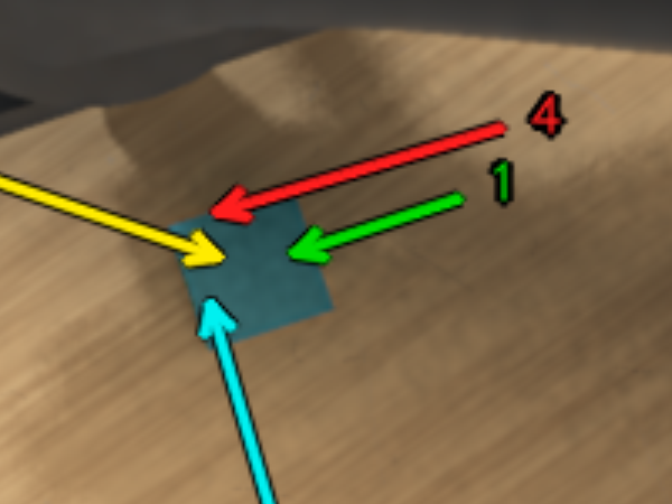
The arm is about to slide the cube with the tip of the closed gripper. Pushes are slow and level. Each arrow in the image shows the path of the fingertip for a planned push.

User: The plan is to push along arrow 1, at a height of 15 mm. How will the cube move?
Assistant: It slides along with almost no turn.
